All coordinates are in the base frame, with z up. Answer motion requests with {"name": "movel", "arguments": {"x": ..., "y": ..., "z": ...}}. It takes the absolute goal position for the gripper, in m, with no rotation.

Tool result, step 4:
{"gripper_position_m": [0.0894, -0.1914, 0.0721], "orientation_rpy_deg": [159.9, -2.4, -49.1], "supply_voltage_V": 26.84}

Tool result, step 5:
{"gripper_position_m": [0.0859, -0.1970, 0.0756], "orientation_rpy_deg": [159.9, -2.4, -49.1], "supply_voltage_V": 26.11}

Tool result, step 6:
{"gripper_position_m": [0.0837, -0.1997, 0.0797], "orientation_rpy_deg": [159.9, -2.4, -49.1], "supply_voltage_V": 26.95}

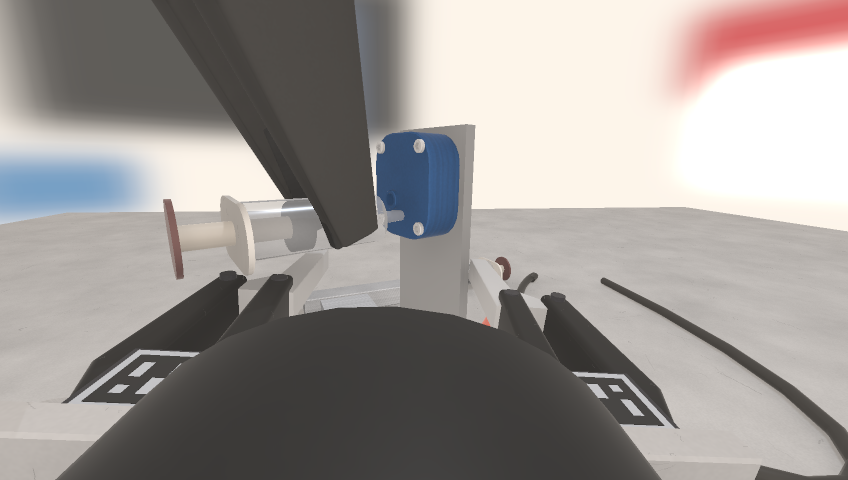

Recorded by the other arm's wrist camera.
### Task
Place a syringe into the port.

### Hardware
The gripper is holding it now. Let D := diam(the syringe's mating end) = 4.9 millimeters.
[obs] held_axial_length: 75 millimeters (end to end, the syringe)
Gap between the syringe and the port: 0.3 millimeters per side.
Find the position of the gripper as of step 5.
[0.0859, -0.1970, 0.0756]
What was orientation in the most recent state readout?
[159.9, -2.4, -49.1]
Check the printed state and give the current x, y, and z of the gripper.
[0.0837, -0.1997, 0.0797]
